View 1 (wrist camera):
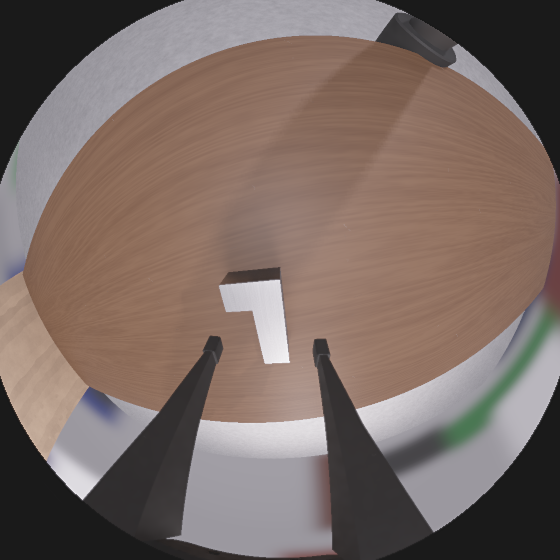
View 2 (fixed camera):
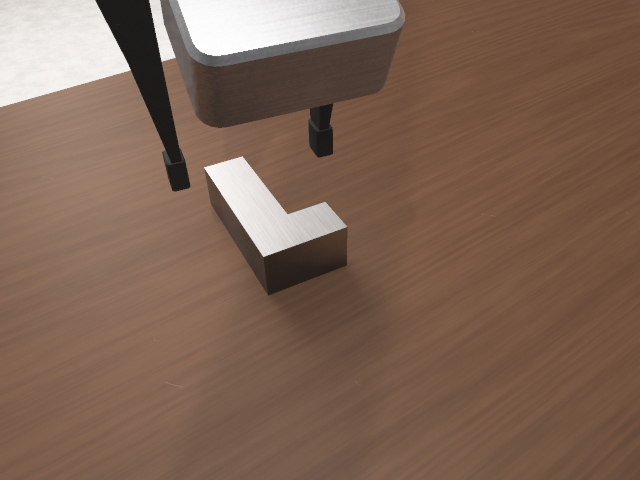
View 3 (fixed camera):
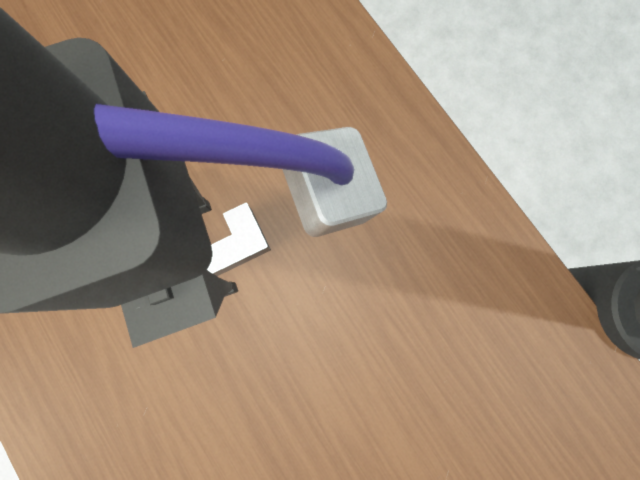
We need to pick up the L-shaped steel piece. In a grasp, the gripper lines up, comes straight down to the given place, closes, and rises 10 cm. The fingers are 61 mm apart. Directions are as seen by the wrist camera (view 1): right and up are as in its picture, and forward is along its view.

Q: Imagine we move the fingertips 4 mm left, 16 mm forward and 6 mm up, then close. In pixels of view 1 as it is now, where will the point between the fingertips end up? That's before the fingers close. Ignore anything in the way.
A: (263, 330)

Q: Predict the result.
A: The fingers miss it, and close on air.

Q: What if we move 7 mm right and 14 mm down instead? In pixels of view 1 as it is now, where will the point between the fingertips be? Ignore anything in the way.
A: (277, 364)

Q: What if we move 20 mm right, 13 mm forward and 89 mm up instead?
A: (294, 217)
